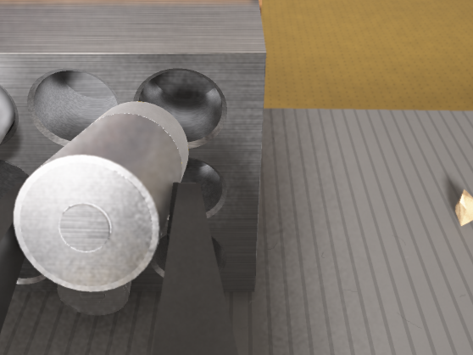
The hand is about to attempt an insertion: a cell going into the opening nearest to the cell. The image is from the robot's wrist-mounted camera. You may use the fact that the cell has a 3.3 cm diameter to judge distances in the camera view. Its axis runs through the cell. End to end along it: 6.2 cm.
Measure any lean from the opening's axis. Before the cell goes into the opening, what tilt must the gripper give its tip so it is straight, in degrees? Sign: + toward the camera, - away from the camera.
+19°
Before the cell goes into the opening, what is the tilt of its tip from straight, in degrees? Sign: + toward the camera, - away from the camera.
-19°
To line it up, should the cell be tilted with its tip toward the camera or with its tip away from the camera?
Tilt it 19° with its tip toward the camera.
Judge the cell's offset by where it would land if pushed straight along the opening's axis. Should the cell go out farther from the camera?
Yes
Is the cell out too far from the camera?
No
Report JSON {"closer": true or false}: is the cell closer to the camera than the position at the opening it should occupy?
{"closer": true}
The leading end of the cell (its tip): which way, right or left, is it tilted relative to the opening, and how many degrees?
Right, 6°
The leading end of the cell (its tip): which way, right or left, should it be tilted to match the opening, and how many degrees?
Left, 6°
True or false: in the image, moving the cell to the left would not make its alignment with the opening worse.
False
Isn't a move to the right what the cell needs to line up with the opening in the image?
Yes
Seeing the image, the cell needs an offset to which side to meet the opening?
The right
